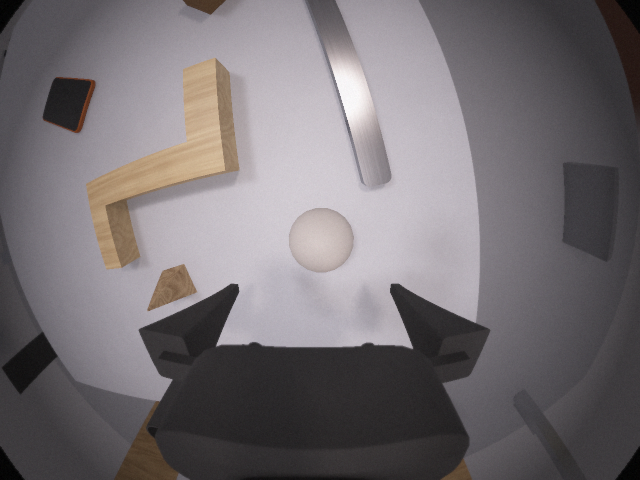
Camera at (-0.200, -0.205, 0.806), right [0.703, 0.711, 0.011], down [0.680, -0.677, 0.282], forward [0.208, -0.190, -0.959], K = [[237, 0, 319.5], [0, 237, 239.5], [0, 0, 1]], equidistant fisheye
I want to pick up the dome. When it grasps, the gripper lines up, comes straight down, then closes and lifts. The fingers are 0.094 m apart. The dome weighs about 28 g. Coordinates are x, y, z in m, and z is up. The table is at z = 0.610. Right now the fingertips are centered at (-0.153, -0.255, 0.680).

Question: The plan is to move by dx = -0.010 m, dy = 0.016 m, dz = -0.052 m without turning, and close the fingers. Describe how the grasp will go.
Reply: It slips out of the fingers as they lift.
